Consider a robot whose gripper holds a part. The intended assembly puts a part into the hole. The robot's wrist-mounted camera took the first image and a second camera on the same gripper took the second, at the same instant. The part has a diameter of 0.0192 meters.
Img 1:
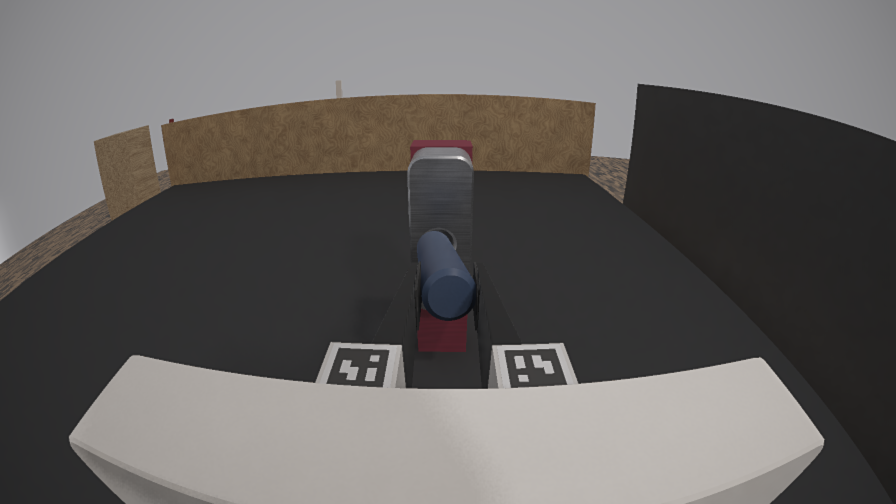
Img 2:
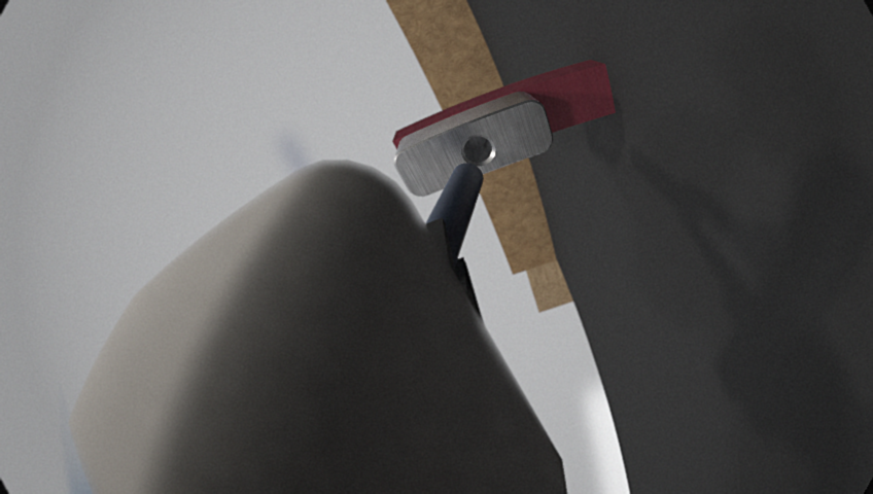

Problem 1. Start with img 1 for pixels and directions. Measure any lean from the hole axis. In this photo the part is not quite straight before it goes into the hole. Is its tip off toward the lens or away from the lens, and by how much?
Away from the lens, 15°
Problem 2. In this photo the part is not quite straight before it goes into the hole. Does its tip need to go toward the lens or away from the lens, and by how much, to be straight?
Toward the lens, 15°
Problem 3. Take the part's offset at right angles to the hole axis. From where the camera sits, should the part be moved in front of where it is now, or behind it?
behind
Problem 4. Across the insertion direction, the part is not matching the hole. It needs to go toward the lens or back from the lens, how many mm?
Back from the lens, 10.5 mm.
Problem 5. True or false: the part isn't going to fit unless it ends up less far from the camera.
False
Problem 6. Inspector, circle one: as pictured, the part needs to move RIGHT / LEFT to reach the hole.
Right
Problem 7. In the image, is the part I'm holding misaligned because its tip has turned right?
No
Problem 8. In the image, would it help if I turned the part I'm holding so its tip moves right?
Yes
